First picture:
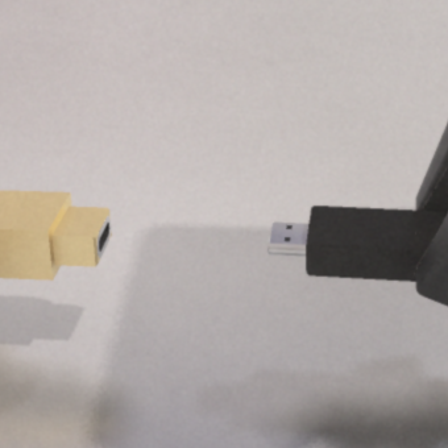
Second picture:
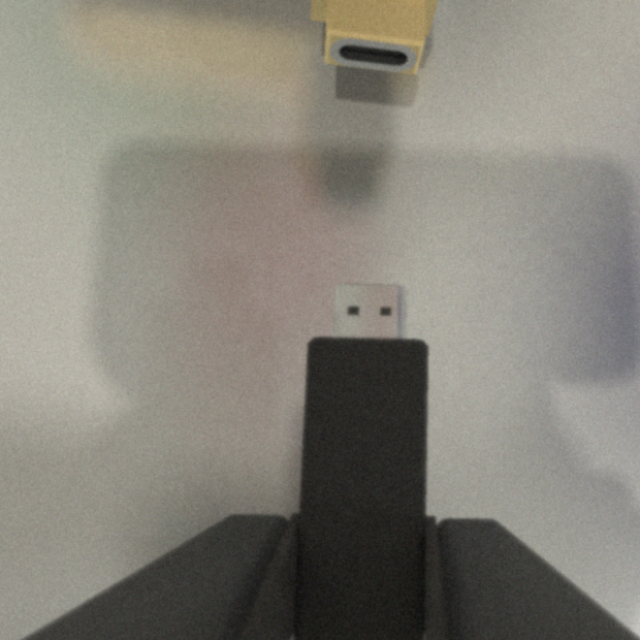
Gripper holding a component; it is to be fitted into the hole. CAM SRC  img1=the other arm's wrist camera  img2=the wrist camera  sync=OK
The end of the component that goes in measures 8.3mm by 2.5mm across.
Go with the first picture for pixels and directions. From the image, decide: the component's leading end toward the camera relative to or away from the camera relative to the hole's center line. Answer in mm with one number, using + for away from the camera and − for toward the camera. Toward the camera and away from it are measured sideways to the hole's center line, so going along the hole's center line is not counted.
0
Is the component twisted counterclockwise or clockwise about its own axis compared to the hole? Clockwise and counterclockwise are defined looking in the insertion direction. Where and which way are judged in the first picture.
counterclockwise
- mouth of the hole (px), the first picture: (104, 236)
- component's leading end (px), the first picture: (270, 237)
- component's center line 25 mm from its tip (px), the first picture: (409, 245)
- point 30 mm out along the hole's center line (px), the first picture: (265, 242)
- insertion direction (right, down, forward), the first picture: [-0.99, -0.02, 0.14]
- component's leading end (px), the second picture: (371, 286)
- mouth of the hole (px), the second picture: (373, 55)
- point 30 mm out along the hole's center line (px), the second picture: (368, 281)
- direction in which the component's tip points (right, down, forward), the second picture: [0.02, -0.98, 0.19]
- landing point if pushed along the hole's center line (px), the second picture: (376, 51)
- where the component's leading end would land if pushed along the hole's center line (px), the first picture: (104, 232)
